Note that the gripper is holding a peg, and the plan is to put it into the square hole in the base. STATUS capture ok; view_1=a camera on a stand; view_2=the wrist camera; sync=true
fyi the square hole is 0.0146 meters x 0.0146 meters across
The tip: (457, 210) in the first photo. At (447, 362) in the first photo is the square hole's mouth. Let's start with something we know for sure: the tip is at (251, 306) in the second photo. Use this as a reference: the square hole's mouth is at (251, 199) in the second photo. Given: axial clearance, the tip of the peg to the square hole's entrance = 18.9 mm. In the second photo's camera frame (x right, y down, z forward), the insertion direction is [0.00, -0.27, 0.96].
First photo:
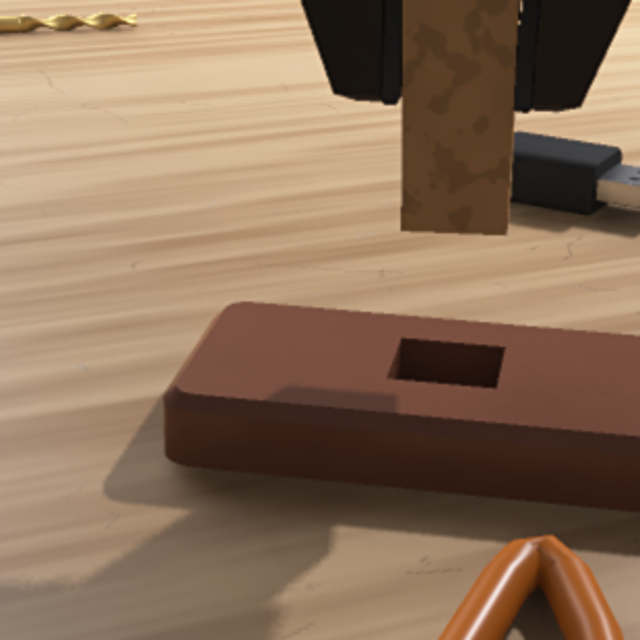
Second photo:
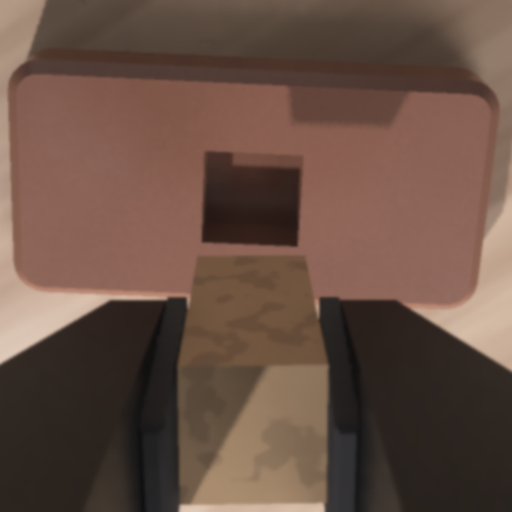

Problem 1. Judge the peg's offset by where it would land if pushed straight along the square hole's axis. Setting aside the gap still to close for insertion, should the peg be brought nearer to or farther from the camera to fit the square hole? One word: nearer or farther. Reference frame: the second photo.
nearer

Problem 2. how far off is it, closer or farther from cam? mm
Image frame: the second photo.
farther, 7.2 mm

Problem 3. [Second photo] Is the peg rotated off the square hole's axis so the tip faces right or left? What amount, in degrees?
1.0° left

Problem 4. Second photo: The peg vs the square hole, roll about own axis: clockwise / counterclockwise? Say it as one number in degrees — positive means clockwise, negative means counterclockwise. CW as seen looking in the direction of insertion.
-2.8

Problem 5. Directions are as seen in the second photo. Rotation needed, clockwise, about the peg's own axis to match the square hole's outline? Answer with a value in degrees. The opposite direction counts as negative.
2.8

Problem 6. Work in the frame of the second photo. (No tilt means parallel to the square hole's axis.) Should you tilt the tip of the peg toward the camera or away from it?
toward

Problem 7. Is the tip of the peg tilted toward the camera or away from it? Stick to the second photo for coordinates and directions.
away
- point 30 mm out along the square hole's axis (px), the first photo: (460, 143)
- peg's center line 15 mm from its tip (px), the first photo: (460, 103)
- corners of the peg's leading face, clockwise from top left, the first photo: (410, 187), (510, 191), (506, 235), (400, 231)
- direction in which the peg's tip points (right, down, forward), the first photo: [0.01, 0.82, 0.58]
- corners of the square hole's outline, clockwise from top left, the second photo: (204, 150), (303, 155), (298, 247), (201, 242)
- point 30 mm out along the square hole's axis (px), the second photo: (247, 298)
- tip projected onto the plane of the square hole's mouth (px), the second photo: (253, 244)
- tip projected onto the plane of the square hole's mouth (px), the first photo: (449, 342)

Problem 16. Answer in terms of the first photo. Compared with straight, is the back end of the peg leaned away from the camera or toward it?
Toward the camera

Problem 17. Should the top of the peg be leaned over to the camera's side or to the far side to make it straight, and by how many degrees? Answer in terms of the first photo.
To the far side, 7.3 degrees.
